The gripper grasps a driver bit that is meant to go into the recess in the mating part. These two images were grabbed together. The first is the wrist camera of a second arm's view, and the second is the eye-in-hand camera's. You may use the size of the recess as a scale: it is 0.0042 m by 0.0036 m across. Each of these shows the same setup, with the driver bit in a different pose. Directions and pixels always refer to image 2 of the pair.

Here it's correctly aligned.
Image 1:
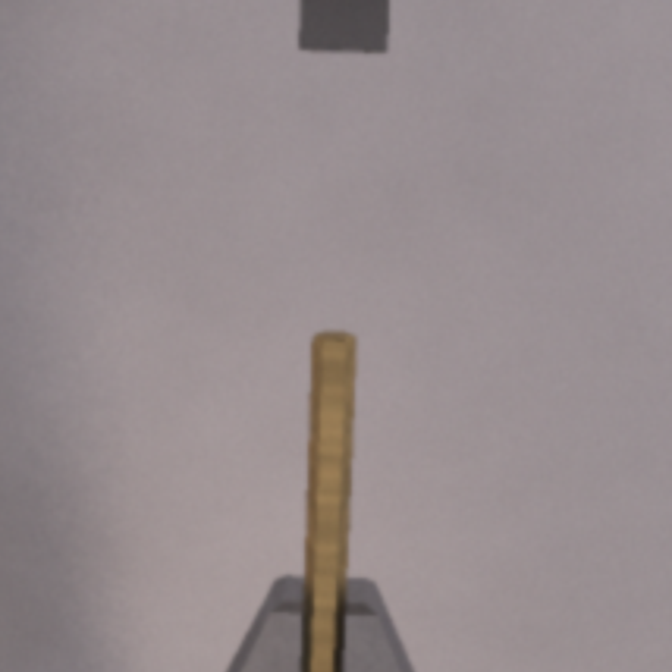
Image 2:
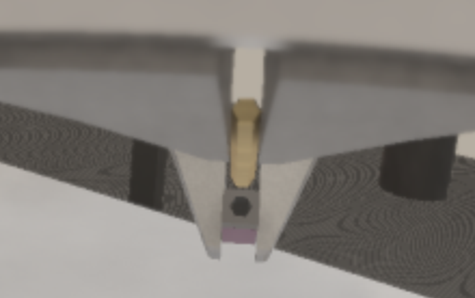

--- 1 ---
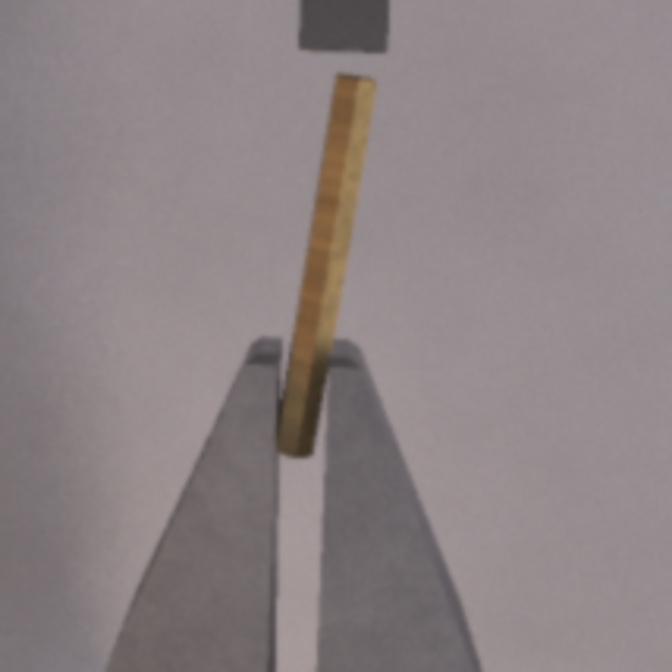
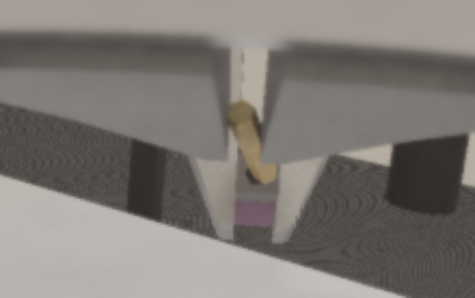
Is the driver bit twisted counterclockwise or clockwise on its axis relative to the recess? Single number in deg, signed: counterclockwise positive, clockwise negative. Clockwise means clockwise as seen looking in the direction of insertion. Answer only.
23

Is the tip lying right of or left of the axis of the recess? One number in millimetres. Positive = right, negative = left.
1

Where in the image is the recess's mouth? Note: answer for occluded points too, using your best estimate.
(258, 173)

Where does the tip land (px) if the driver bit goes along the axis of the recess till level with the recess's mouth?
(264, 176)

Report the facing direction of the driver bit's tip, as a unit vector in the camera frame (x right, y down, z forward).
[0.17, 0.13, 0.98]

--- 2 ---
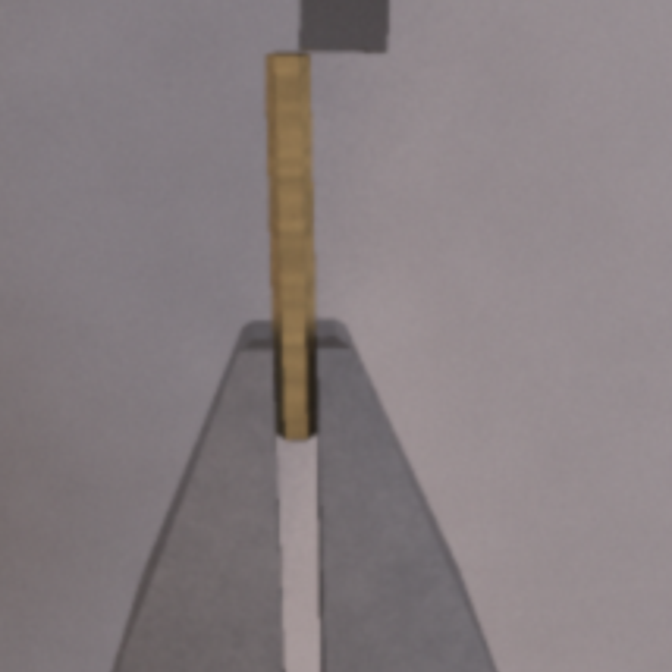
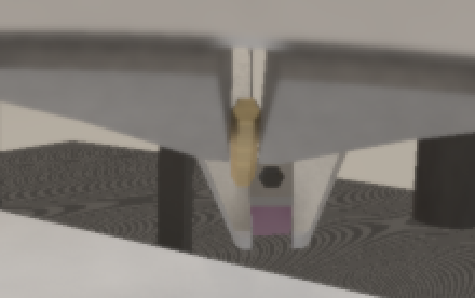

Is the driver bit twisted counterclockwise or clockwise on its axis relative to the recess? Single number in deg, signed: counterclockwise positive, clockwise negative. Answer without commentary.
-1

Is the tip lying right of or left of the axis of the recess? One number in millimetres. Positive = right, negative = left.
-4

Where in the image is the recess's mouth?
(271, 176)

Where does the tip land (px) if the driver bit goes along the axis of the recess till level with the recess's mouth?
(242, 177)

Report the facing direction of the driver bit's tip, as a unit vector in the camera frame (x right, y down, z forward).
[0.04, 0.16, 0.99]

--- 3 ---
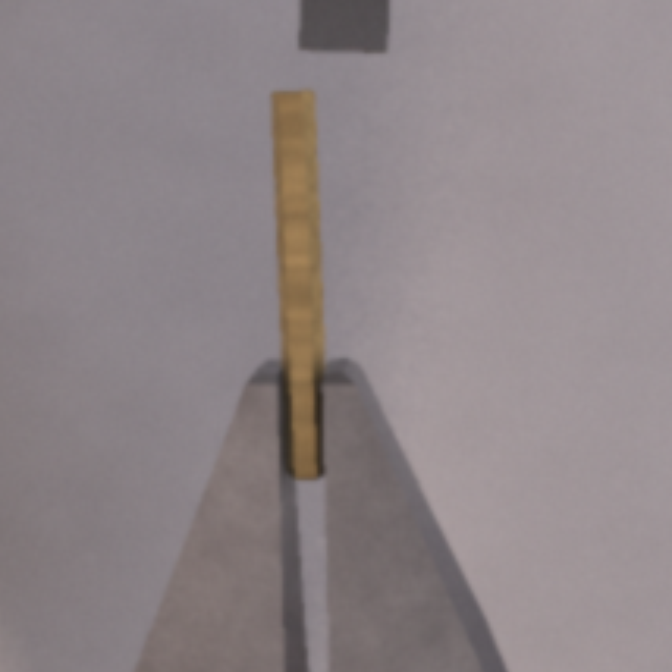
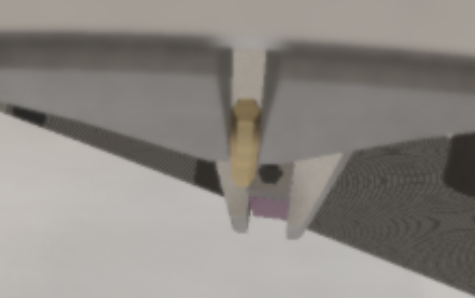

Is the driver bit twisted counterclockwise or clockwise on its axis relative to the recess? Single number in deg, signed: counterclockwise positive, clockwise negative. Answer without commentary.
5

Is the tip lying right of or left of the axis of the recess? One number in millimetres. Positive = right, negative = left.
-4

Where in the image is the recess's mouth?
(270, 172)

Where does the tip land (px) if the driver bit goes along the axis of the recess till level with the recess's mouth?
(243, 181)

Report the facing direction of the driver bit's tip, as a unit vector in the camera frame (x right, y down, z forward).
[0.04, 0.16, 0.99]

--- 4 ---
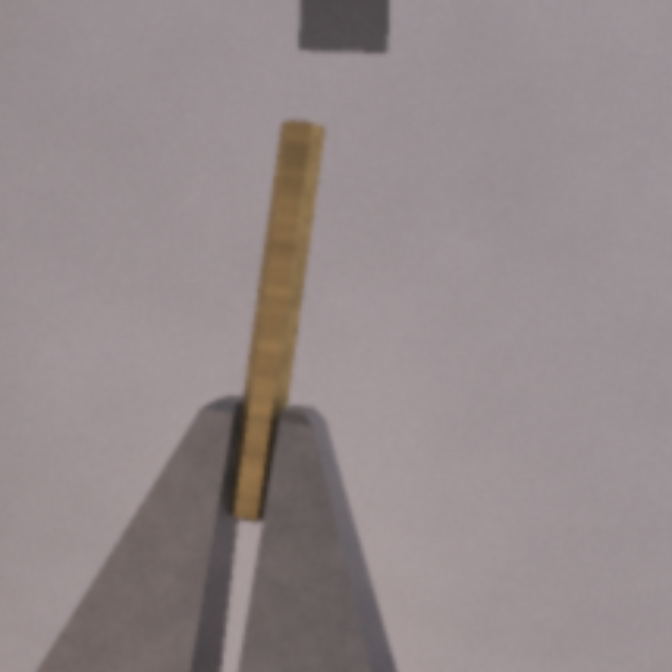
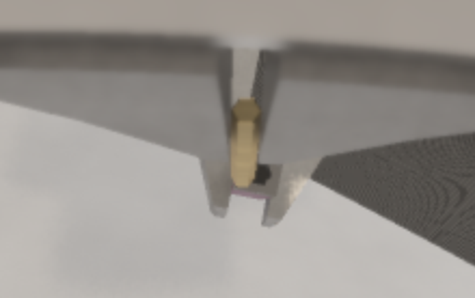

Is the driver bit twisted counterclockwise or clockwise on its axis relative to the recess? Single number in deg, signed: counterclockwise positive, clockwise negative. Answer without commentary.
8

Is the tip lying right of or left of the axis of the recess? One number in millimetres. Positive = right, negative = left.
-3

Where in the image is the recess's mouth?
(259, 173)

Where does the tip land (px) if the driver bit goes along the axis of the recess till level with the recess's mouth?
(239, 178)

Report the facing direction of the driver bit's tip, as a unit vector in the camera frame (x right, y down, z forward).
[0.04, 0.16, 0.99]
